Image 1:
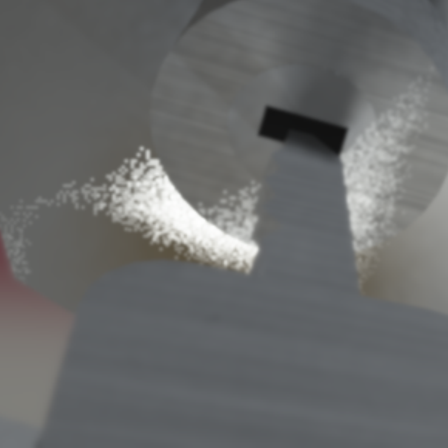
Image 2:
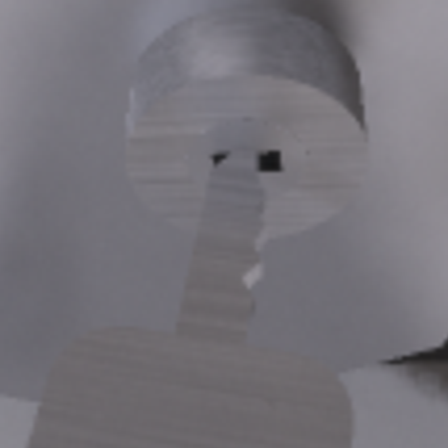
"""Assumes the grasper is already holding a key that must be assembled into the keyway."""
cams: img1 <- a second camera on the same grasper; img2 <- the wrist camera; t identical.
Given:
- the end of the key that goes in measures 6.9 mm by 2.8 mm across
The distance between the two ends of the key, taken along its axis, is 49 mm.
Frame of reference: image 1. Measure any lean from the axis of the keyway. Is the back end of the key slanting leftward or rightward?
It slants rightward.
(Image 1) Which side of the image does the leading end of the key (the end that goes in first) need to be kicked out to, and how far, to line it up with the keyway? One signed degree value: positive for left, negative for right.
-10°
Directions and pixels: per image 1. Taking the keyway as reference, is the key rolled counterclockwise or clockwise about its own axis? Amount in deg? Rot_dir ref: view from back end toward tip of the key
3° clockwise
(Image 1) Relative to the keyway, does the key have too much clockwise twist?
Yes.
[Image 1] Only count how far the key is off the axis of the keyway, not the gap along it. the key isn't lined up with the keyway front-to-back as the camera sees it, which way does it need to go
forward, toward the camera
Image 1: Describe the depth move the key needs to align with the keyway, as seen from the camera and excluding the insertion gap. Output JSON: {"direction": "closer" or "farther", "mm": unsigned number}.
{"direction": "closer", "mm": 1.3}
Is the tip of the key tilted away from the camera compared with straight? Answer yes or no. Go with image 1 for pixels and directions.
yes
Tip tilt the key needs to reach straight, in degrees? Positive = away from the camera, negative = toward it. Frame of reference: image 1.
-5°
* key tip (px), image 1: (296, 146)
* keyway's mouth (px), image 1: (303, 131)
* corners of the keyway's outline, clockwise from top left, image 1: (265, 104), (349, 127), (339, 158), (257, 135)
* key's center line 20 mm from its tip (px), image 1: (303, 292)
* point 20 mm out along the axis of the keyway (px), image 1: (253, 284)
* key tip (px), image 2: (248, 157)
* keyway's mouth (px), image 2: (247, 162)
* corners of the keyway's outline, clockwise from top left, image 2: (211, 153), (280, 150), (281, 170), (214, 173)
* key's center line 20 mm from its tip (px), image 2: (214, 331)
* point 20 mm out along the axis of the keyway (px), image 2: (249, 326)
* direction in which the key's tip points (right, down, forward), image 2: [0.17, -0.67, 0.72]
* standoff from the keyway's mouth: 0.5 mm
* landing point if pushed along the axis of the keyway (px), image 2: (248, 154)
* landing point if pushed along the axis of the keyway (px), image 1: (297, 143)
